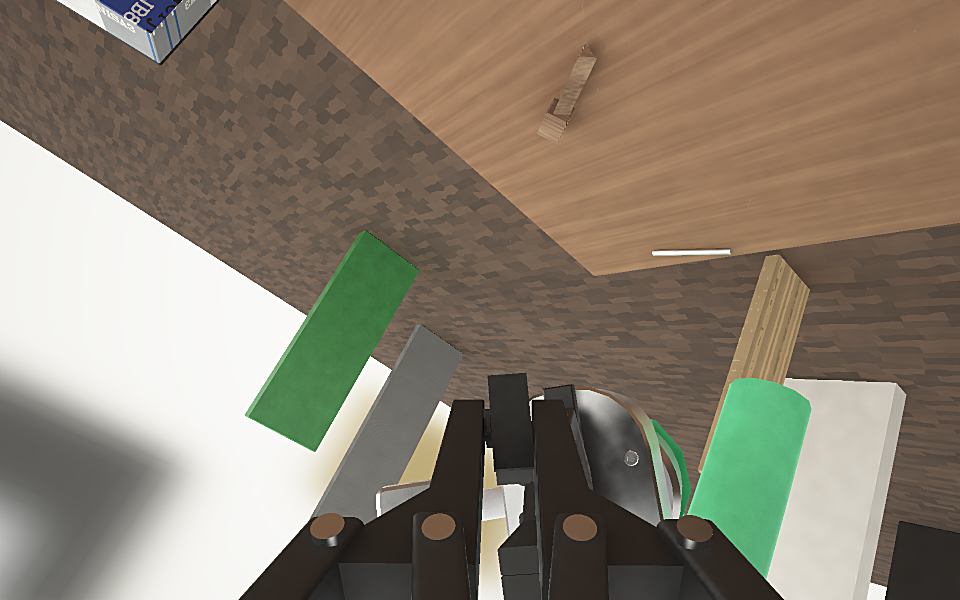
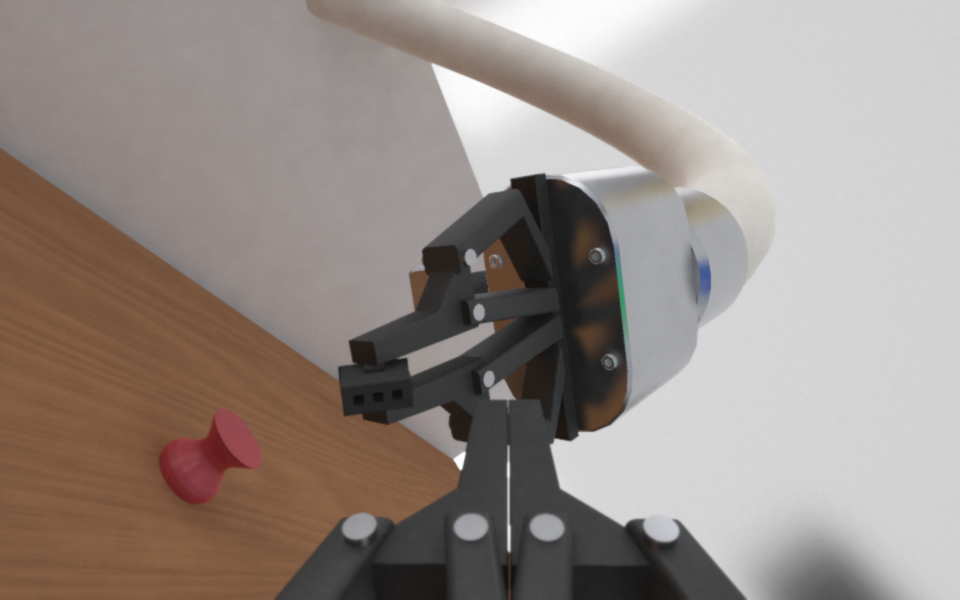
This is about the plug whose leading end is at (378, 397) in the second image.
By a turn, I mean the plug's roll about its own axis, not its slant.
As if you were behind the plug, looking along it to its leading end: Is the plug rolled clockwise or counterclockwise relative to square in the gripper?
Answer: Counterclockwise

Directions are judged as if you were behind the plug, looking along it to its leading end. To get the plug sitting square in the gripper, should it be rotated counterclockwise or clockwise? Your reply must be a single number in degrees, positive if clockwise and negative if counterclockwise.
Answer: 4

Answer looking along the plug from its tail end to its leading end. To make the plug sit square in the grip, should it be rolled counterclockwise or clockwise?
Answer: Clockwise

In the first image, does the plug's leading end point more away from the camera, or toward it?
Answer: Away
